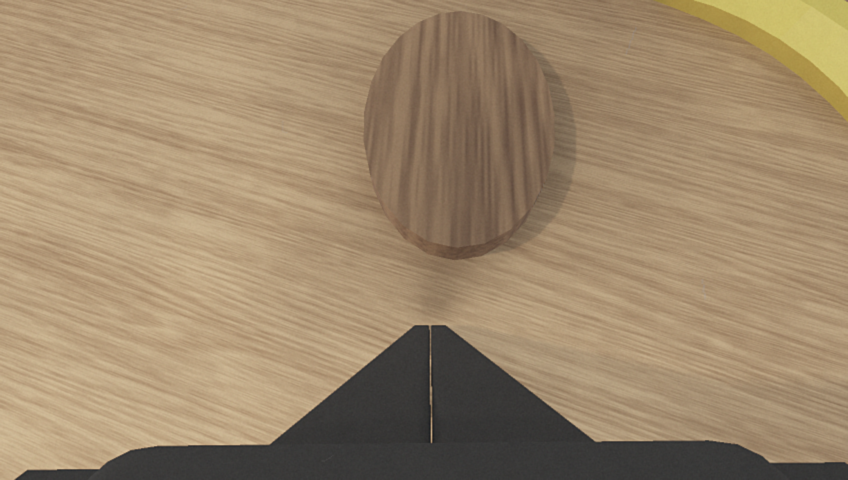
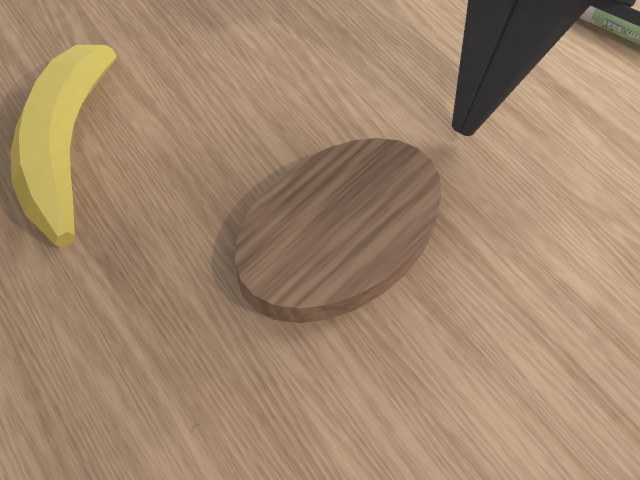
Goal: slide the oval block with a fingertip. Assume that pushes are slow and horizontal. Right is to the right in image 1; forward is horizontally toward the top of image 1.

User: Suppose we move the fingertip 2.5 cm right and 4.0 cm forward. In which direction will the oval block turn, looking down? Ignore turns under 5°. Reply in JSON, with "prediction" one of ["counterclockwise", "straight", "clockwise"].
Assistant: {"prediction": "counterclockwise"}

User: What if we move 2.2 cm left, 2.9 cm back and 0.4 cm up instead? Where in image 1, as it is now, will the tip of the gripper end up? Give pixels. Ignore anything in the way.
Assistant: (357, 423)

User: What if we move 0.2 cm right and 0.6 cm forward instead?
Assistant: (437, 312)
